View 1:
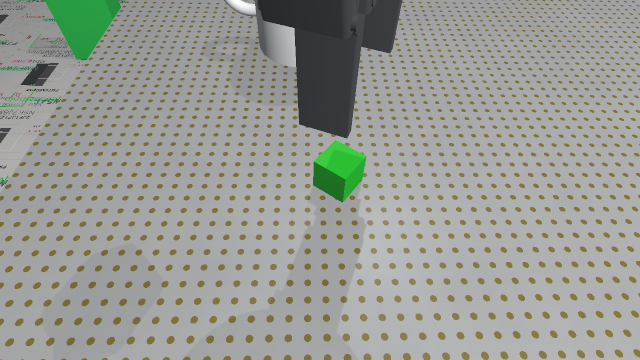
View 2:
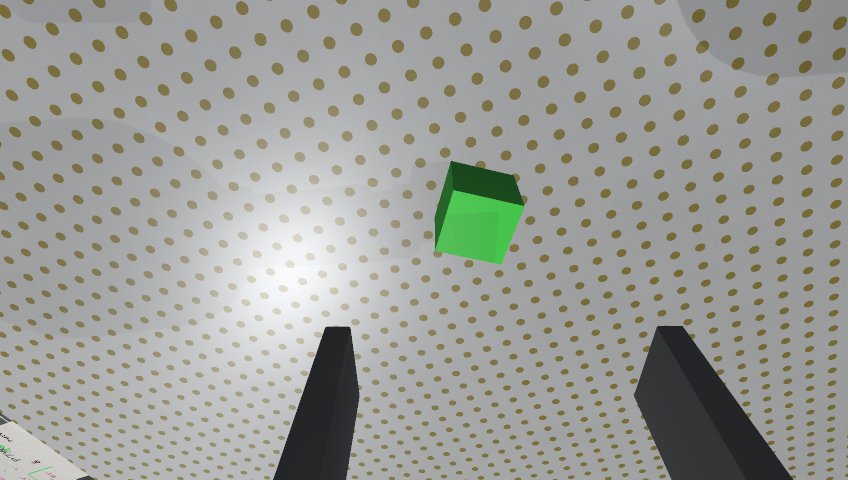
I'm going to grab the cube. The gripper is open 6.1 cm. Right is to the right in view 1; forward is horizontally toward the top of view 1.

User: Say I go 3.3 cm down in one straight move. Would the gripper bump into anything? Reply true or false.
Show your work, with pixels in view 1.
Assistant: Path of the gripper's tip: [350, 82] to [345, 133]
Height above the table: 7.5 cm to 4.2 cm
Nothing is in the way.
Answer: false
